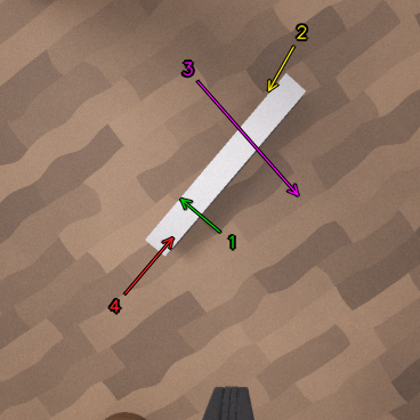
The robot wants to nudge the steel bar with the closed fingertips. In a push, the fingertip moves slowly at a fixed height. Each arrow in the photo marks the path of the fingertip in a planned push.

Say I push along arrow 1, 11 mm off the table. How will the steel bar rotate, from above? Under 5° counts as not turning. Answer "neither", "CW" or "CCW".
CW
